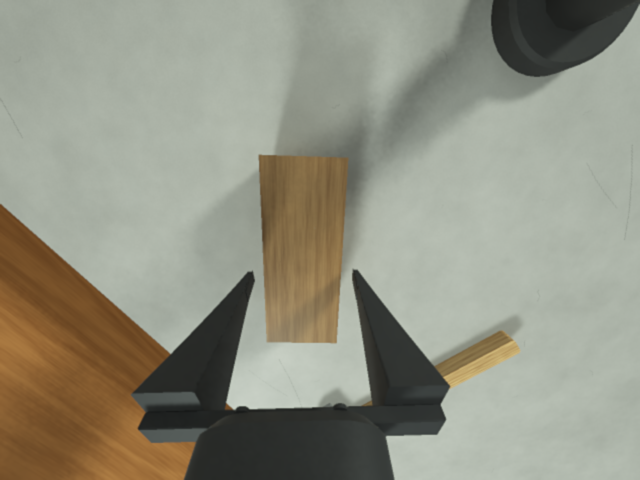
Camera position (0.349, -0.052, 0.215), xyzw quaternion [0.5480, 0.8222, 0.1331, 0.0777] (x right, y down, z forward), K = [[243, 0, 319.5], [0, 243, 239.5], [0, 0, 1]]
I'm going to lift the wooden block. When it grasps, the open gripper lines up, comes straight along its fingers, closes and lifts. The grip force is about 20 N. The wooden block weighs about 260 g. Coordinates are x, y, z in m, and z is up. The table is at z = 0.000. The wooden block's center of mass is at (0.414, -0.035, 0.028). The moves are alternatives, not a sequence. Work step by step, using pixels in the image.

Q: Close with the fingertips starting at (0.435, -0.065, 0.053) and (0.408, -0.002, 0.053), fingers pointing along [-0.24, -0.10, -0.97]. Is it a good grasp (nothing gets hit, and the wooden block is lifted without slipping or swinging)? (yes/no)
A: Open fingertips: (253, 270) and (348, 268)
Their height above the table: 0.053 m
Way in: clear.
The fingers overlap it by 0.004 m from their tips.
Width at the pads: 0.055 m
Once gripped, the pads press on it head-on.
Weight: about 260 g
Center of mass: (304, 247)
The pads can hold that.
Answer: yes

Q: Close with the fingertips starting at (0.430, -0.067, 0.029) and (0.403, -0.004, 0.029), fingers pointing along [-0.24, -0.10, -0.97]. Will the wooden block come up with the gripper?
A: Open fingertips: (260, 251) and (344, 249)
Their height above the table: 0.029 m
Way in: clear.
The fingers overlap it by 0.029 m from their tips.
Width at the pads: 0.055 m
Once gripped, the pads press on it head-on.
Weight: about 260 g
Center of mass: (304, 247)
The pads can hold that.
Answer: Yes

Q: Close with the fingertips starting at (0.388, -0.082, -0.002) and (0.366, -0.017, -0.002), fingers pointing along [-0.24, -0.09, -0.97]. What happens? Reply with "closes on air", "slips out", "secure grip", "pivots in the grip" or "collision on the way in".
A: Open fingertips: (266, 191) and (344, 196)
Their height above the table: -0.002 m
Way in: a finger hits the table at (344, 202).
Answer: collision on the way in

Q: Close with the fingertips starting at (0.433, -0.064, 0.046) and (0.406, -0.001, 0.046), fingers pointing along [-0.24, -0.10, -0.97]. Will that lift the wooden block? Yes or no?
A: Open fingertips: (257, 264) and (349, 262)
Their height above the table: 0.046 m
Way in: clear.
The fingers overlap it by 0.011 m from their tips.
Width at the pads: 0.055 m
Once gripped, the pads press on it head-on.
Weight: about 260 g
Center of mass: (304, 247)
The pads can hold that.
Answer: Yes
